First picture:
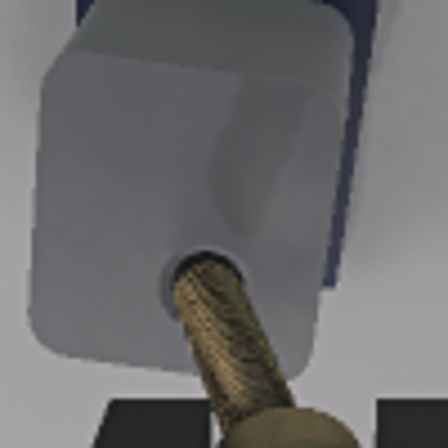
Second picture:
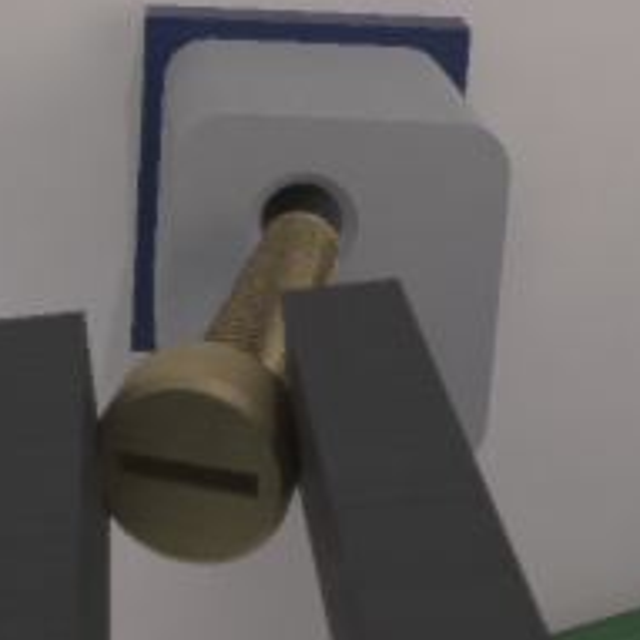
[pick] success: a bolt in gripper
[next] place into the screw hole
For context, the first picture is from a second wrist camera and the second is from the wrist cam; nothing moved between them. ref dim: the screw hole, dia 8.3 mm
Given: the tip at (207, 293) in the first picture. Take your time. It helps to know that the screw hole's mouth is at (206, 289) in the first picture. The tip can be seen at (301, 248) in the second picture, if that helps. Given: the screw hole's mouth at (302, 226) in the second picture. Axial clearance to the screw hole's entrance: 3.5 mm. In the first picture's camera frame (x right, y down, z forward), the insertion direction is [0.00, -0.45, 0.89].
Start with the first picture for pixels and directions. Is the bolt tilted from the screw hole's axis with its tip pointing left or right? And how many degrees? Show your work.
Tip at (207, 293)
30 mm back along its center line: (258, 417)
If it were straight, that would be at (173, 422)
The difference has a component of 80.4 px right
At about 10.4 px/mm, that's 80.4 / 10.4 = 7.7 mm
Its tail end leans asin(7.7 / 30) = 15° that way, so its tip points left
Final answer: Left, 15 deg
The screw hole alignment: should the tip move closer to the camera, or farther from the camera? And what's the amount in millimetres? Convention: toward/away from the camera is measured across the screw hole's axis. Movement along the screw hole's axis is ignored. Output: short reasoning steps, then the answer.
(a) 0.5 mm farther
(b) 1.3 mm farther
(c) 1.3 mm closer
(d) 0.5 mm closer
The first picture: tip at (207, 293), screw hole at (206, 289)
The second picture: tip at (301, 248), screw hole at (302, 226)
Let g be the gap along the axis, d the offset away from the first picture's camera, and s the offset to the right in the first picture
s ≈ 0.2 mm
In the first picture it looks 0.4 mm out along the axis: 0.43 g + 0.91 d = 0.4
In the second picture it looks 2.1 mm out along the axis: 0.32 g - 0.83 d - 0.46 s = 2.1
Solving: g = 3.6 mm, d = -1.3 mm
Final answer: b
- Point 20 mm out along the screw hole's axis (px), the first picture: (185, 368)
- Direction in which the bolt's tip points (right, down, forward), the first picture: [-0.27, -0.44, 0.86]
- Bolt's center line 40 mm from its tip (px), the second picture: (214, 421)
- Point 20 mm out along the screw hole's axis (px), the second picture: (325, 295)
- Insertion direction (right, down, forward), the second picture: [0.02, -0.21, 0.98]
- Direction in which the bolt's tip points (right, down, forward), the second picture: [0.29, -0.23, 0.93]
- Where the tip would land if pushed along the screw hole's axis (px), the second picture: (297, 237)
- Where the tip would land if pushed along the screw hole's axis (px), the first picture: (211, 280)
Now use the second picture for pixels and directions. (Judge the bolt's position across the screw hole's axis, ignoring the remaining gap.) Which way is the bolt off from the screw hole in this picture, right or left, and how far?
Left, 0.8 mm
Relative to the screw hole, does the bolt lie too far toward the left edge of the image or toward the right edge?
It lies too far toward the left edge.
